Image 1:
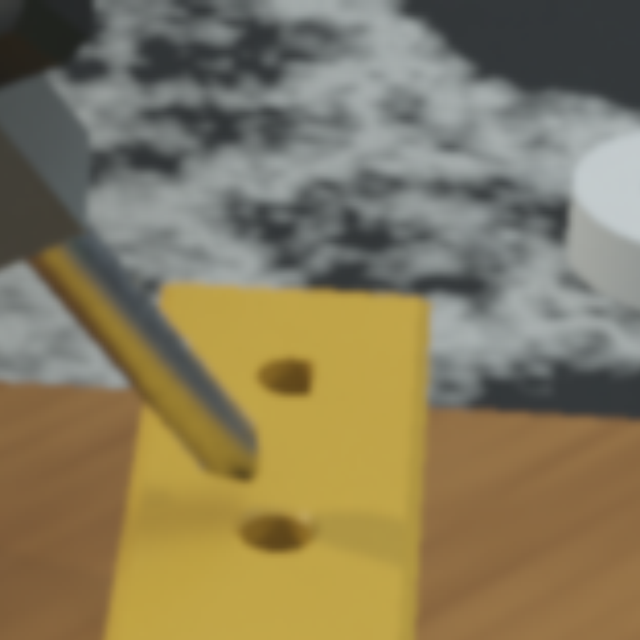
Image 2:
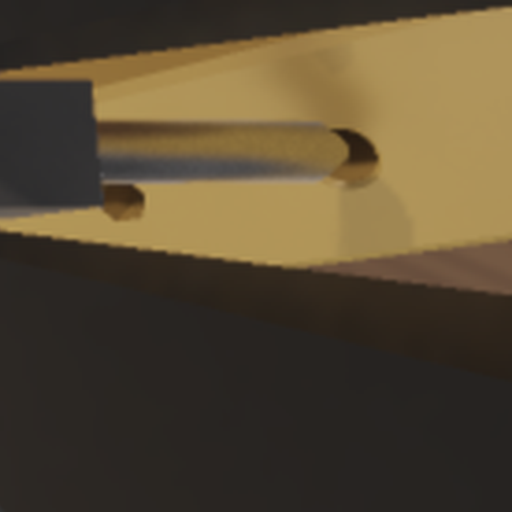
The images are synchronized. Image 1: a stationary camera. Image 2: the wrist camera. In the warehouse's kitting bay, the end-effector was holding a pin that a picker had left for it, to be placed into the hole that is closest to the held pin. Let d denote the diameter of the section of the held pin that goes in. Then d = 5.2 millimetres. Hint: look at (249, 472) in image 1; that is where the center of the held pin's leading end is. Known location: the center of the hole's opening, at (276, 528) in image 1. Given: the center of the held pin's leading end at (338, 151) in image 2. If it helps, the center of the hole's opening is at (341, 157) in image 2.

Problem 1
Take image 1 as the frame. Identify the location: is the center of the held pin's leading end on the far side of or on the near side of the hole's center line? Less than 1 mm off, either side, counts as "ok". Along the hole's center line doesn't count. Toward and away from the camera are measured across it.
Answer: Far side
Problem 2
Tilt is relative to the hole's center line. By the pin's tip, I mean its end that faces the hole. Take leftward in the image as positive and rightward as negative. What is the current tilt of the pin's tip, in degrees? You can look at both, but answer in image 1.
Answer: -31.5°
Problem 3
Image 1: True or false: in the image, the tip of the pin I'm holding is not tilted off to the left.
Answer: True
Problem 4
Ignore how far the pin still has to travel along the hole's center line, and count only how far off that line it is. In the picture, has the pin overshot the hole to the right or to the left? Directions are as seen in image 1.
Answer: It has overshot to the left.
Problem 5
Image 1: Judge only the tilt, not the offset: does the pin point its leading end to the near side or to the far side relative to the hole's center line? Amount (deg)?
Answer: Far side, 15.1°
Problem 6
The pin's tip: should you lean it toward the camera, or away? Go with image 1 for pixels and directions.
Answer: toward
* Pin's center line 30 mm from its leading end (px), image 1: (28, 207)
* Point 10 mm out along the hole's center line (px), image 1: (280, 412)
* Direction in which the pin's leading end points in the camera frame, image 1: [0.48, 0.50, 0.72]
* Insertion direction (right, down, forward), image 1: [-0.05, 0.76, 0.65]
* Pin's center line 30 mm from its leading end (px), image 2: (51, 151)
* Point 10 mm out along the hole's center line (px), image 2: (300, 214)
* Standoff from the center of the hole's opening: 3.5 mm
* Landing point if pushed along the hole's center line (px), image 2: (352, 131)
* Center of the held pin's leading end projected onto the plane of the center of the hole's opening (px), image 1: (248, 512)
